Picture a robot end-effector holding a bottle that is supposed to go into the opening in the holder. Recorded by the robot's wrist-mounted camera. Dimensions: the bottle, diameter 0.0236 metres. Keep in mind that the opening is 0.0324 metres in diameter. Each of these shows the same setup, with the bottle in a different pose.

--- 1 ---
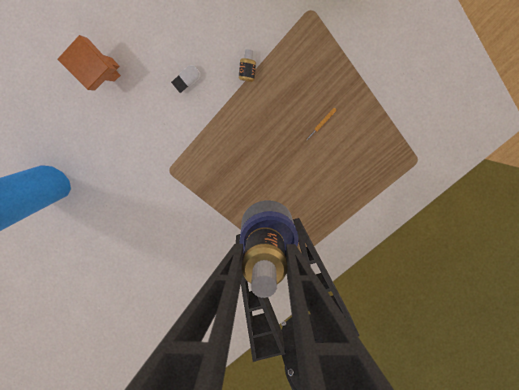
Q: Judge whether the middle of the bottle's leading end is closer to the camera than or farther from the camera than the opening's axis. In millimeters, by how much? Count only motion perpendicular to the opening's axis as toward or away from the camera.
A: 1.2 mm closer

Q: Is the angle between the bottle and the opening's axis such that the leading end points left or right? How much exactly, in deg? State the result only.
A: 3° right

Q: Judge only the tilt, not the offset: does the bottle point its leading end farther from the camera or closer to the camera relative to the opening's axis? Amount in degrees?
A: 7° farther
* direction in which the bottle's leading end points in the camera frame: [0.00, -0.26, 0.96]

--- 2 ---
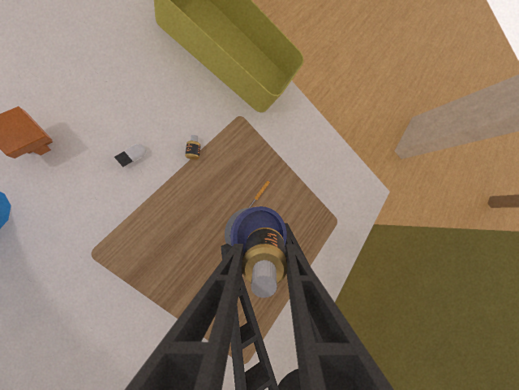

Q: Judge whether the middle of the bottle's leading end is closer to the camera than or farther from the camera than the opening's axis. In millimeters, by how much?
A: 1.6 mm farther

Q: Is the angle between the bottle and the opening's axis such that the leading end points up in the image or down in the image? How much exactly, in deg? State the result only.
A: 27° up

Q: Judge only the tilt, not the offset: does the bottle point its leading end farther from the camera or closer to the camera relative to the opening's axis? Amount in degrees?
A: 18° farther
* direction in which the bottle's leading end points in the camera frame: [0.00, -0.26, 0.96]

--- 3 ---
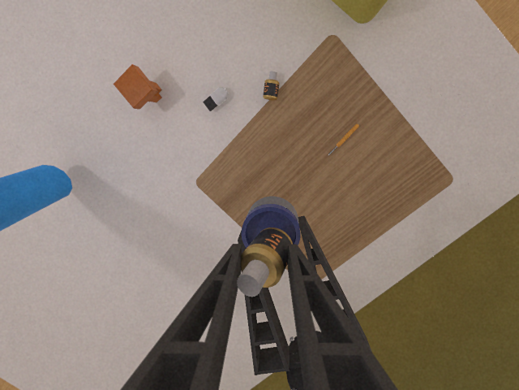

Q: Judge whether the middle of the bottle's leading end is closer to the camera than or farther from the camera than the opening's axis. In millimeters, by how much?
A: 3.3 mm farther

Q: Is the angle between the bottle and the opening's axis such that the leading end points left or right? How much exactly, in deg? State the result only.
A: 16° right

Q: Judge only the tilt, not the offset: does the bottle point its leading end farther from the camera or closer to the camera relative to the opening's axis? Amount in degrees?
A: 3° closer
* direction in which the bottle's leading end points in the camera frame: [0.35, -0.27, 0.90]
